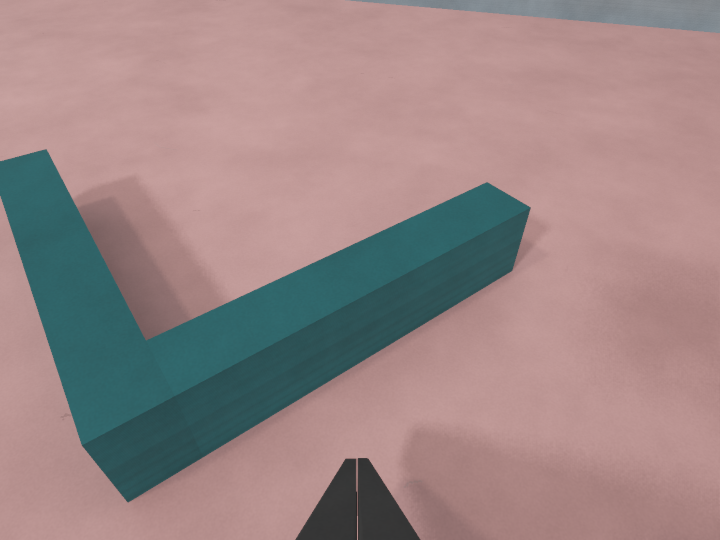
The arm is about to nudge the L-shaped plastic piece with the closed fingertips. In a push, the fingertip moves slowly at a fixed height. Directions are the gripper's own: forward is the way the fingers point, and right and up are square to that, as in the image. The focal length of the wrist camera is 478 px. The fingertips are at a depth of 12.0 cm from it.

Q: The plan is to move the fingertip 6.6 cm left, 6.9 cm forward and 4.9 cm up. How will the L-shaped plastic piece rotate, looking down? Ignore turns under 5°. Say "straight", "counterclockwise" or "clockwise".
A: straight

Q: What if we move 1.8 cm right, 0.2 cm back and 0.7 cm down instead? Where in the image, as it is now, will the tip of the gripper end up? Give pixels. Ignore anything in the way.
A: (429, 501)

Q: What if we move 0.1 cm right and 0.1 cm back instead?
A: (361, 475)

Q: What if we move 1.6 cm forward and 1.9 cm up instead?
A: (356, 379)
